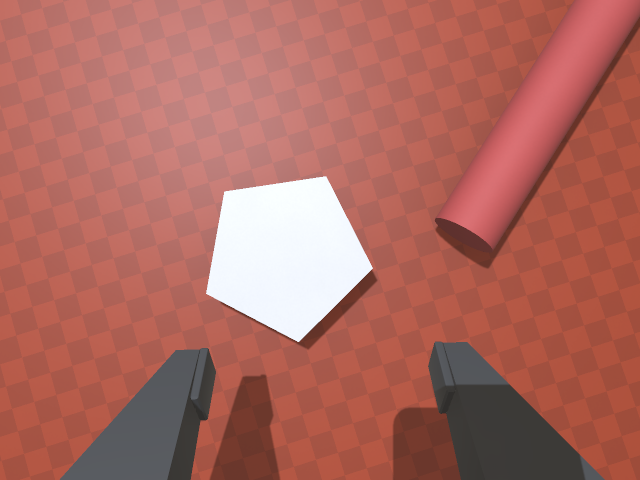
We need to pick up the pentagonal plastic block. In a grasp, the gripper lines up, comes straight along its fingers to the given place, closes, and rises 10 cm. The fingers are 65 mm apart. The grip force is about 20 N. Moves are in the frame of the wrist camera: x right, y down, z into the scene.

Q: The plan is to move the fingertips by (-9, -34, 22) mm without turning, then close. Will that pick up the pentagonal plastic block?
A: No.
